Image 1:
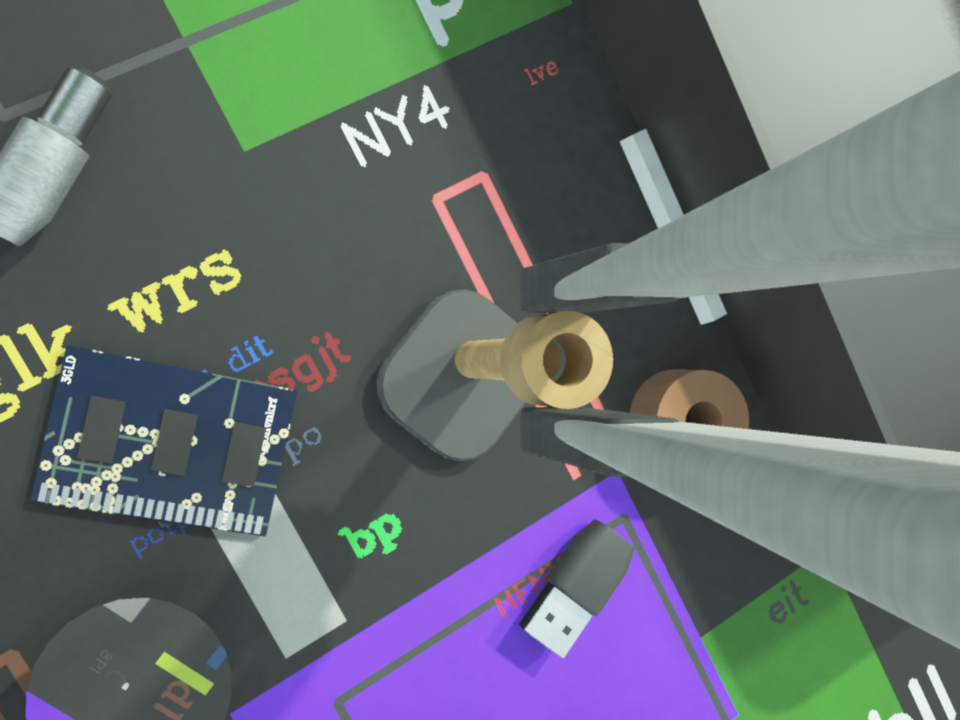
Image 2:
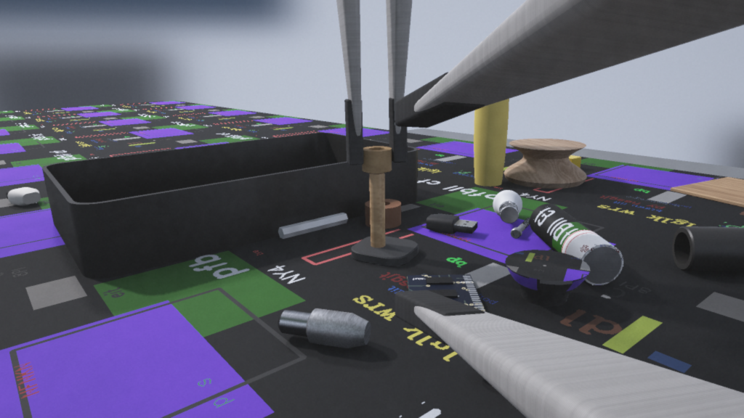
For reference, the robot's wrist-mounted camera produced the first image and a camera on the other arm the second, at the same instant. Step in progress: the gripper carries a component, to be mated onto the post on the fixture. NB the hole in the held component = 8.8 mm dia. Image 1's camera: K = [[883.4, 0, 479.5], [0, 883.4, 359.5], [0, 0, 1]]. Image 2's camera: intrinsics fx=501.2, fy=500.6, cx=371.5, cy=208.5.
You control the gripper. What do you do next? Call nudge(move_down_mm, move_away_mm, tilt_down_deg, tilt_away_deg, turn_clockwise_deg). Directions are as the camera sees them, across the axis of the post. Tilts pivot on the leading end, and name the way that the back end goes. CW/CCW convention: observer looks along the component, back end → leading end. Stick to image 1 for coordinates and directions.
nudge(-0.1, -0.1, 0, 0, 0)
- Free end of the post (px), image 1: [539, 359]
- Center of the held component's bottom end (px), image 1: [542, 360]
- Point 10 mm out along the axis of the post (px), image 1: [560, 359]
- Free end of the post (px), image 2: [376, 172]
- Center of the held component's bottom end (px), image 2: [377, 170]
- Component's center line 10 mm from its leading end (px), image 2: [376, 151]
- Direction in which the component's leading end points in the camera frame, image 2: [0.02, 0.96, 0.29]
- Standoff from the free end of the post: 1.4 mm
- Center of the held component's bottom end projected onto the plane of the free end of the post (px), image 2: [377, 172]
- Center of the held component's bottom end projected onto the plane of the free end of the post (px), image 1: [539, 360]
